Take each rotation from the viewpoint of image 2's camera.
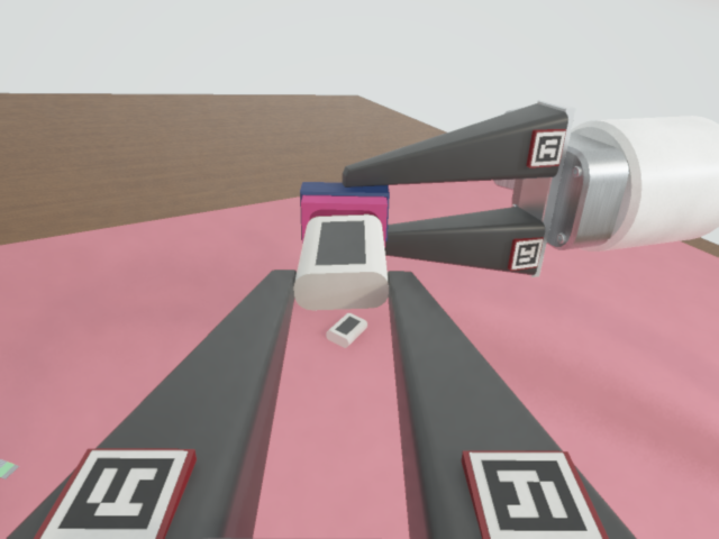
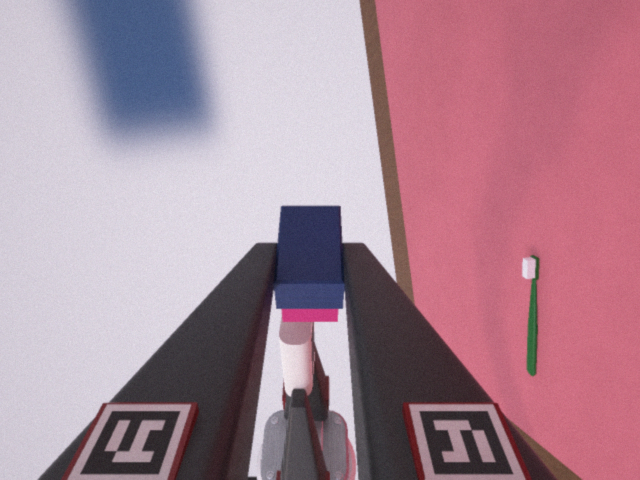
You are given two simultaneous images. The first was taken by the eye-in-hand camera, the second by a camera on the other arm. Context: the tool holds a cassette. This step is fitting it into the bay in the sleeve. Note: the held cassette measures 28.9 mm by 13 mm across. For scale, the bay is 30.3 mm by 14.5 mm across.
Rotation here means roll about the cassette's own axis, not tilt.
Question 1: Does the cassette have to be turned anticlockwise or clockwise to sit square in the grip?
anticlockwise
